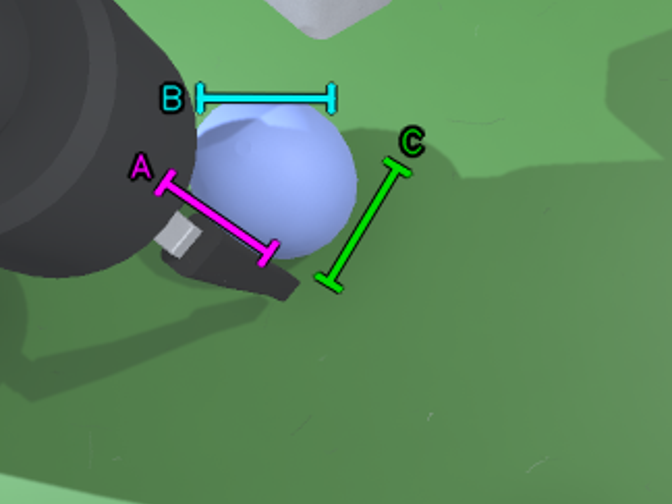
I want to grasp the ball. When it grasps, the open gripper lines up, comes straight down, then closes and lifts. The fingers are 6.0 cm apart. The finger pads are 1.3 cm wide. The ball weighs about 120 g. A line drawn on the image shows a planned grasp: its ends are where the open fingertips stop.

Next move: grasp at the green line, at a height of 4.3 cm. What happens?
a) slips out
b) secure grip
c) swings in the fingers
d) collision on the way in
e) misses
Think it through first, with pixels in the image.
Open fingertips: (328, 282) and (397, 167)
Way in: clear.
Between the pads: nothing. They close 0.7 cm to the side of it.
Answer: e
